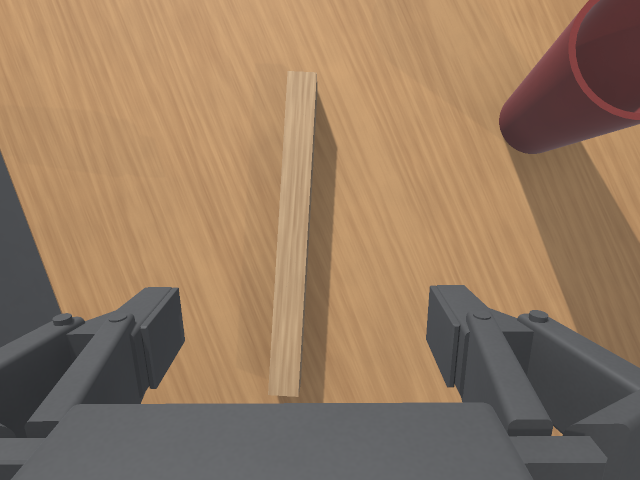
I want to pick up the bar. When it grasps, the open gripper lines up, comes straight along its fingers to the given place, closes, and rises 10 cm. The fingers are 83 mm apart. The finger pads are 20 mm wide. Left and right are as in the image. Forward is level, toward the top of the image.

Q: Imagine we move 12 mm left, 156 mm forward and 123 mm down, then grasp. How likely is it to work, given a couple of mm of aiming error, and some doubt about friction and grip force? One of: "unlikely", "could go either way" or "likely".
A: unlikely

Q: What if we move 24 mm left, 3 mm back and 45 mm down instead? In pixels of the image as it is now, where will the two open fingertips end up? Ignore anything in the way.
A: [162, 308] and [348, 307]

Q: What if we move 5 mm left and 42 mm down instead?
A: [203, 301] and [393, 300]

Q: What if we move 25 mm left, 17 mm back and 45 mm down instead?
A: [161, 339] and [347, 338]

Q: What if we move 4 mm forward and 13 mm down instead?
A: [194, 299] and [418, 297]
